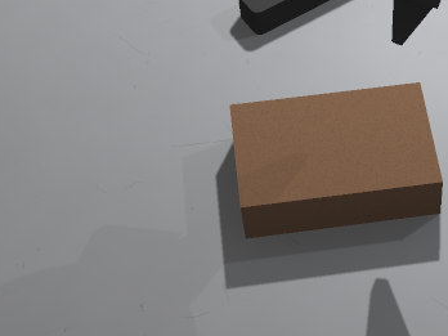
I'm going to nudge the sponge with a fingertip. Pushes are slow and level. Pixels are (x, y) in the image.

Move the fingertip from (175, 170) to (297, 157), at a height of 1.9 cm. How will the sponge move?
It slides along with almost no turn.
